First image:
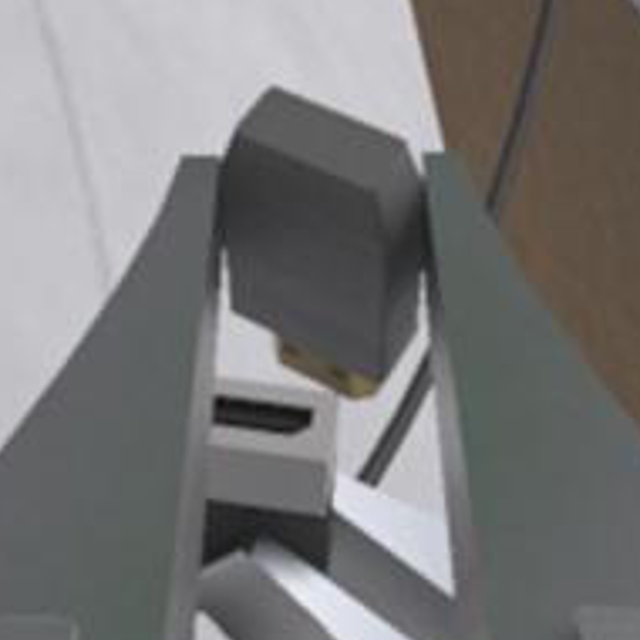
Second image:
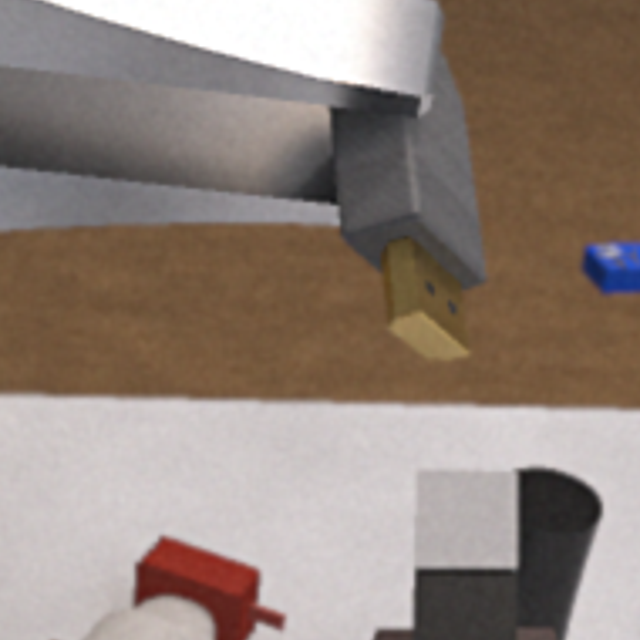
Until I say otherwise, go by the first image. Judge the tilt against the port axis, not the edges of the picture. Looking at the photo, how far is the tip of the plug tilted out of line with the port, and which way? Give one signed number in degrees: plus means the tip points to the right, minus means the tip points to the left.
3°

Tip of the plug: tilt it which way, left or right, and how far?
3° to the left

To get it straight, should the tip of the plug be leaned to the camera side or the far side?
Lean it 7° to the camera side.

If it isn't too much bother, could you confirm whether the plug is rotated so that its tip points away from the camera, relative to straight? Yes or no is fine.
Yes

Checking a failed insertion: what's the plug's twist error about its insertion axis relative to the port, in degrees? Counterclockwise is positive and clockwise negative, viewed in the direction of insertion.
-22°

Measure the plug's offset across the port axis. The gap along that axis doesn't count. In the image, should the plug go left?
Yes

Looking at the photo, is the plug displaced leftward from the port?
No

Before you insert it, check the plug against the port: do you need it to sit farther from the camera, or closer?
Farther

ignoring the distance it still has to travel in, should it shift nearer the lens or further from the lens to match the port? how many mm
further from the lens, 6 mm
